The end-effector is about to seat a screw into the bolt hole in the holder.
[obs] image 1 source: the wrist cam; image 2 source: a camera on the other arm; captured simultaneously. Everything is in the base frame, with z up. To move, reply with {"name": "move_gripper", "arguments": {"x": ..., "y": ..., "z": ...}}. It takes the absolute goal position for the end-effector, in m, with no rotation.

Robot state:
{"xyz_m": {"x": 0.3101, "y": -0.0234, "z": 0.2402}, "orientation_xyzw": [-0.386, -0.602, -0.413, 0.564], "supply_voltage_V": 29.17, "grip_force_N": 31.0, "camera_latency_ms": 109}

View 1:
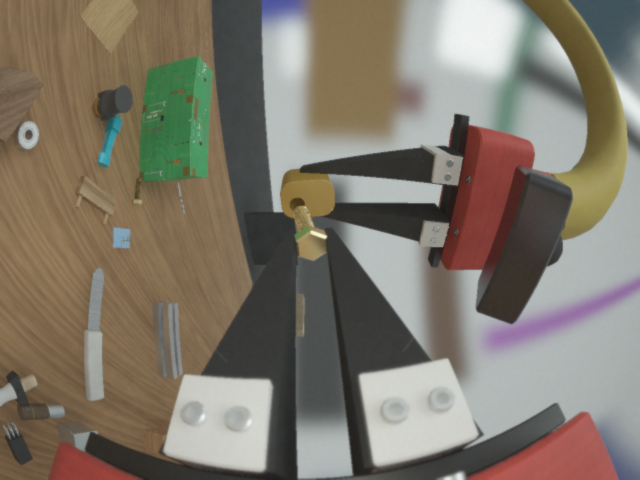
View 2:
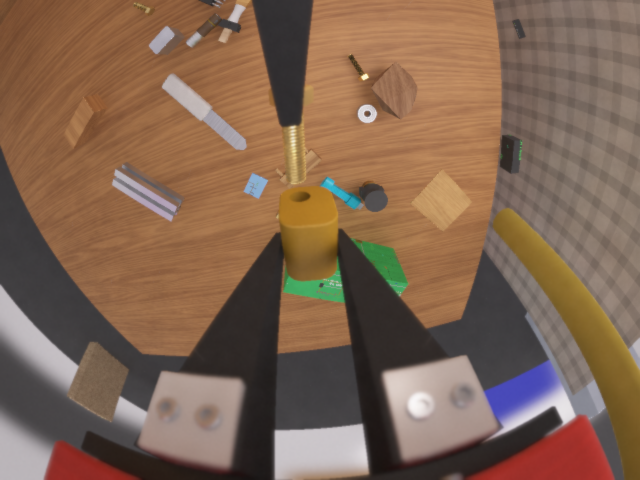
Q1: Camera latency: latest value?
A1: 109 ms
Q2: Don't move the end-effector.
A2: {"name": "move_gripper", "arguments": {"x": 0.3101, "y": -0.0234, "z": 0.2402}}
